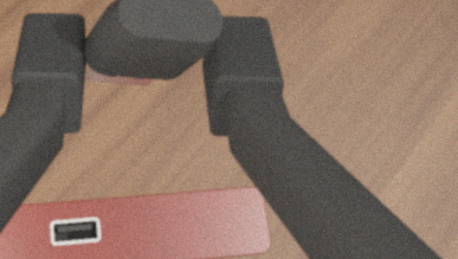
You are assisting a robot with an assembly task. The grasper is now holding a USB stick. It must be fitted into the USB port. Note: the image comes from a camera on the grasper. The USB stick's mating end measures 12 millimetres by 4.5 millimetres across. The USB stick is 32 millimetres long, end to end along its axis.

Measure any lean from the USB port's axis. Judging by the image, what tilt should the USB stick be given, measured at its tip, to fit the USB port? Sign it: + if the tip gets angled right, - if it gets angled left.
4°

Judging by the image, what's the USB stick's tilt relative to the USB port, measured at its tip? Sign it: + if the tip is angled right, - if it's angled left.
-4°

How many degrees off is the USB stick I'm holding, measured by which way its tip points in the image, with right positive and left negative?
-4°

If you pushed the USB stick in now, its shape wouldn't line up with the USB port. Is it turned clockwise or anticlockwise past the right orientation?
It's turned clockwise past it.

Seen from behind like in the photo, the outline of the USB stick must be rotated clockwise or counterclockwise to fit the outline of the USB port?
counterclockwise

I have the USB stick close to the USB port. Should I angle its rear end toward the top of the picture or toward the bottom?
Bottom

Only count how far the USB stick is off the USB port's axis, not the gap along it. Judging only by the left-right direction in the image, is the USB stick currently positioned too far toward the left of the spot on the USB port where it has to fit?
Yes

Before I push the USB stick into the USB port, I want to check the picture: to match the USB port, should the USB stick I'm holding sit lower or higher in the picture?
lower

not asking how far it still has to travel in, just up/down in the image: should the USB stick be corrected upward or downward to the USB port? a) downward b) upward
a

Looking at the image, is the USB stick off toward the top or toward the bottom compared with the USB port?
It's off toward the top of the image.
